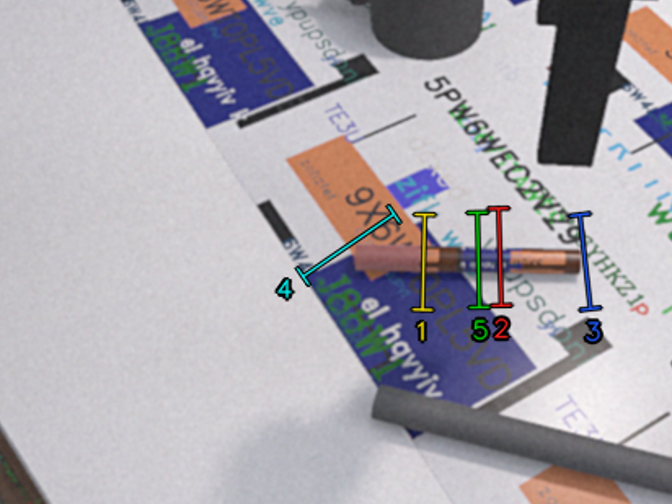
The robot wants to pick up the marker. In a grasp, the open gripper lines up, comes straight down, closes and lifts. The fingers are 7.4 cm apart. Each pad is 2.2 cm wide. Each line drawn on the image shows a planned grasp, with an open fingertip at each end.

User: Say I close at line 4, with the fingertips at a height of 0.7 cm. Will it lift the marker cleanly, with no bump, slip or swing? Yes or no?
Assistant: No
